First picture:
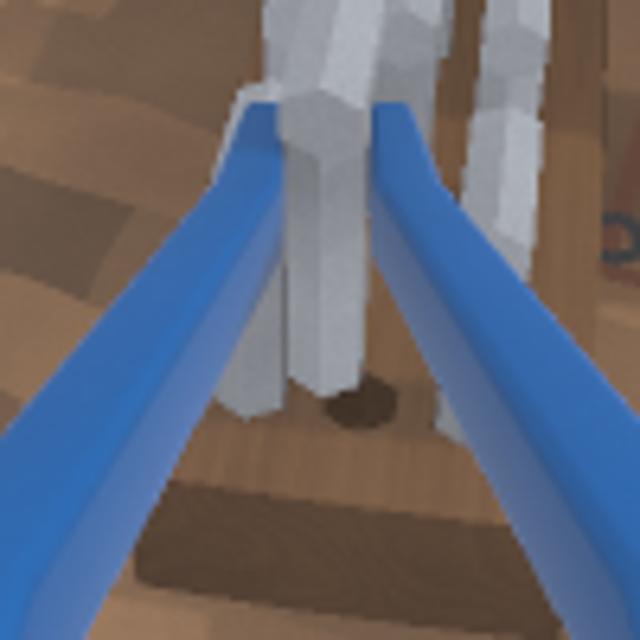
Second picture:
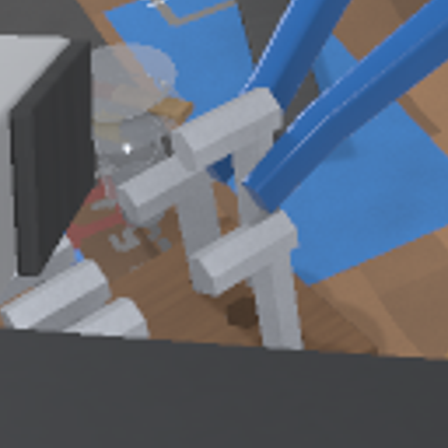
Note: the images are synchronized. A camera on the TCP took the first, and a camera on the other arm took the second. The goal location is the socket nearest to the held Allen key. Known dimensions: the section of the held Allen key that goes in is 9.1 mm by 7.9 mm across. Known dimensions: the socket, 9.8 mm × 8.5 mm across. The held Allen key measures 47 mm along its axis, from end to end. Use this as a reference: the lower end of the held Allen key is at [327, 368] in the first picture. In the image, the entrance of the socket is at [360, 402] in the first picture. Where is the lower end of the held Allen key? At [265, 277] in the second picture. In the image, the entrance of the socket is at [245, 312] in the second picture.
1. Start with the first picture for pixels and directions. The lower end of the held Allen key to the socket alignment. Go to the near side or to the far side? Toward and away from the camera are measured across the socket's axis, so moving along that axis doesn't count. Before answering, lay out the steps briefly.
The first picture: tip at [327, 368], socket at [360, 402]
The second picture: tip at [265, 277], socket at [245, 312]
Let g be the gap along the axis, d the offset away from the first picture's camera, and s the offset to the right in the first picture
s ≈ -4.0 mm
In the first picture it looks 3.6 mm out along the axis: 0.62 g + 0.78 d + 0.01 s = 3.6
In the second picture it looks 6.3 mm out along the axis: 0.68 g - 0.42 d + 0.6 s = 6.3
Solving: g = 10.5 mm, d = -3.7 mm
Final answer: Far side
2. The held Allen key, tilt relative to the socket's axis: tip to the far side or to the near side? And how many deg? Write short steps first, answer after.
If it were straight, the held Allen key would be seen about 39° from end-on
It's seen about 38° from end-on
Its tail end leans 39 - 38 = 1° to the near side, so its tip points to the far side
Final answer: 1° to the far side
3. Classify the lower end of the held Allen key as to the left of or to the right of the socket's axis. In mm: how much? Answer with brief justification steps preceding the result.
Tip at [327, 368], socket at [360, 402]
Gap along the axis ≈ 10.5 mm
Pushed straight in, it lands at [325, 424]
Its miss has a component of 34.0 px left
Scale that way ≈ 8.48 px/mm
Offset = 34.0 / 8.48 = 4.0 mm
Final answer: 4.0 mm left
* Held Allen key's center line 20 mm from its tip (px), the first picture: [327, 251]
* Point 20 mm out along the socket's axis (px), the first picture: [367, 290]
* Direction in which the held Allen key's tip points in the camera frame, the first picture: [0.00, 0.79, 0.61]
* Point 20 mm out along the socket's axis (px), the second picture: [234, 245]
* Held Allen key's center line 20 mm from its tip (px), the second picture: [258, 206]
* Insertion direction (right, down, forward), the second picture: [0.08, 0.72, 0.69]
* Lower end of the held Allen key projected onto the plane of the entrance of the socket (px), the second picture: [271, 312]
